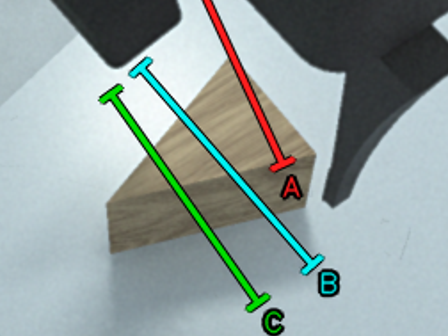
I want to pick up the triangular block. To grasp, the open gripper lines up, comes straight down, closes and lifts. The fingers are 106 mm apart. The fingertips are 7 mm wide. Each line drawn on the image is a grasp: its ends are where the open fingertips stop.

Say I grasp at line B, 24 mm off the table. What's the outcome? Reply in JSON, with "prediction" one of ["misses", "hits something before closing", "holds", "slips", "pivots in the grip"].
{"prediction": "holds"}
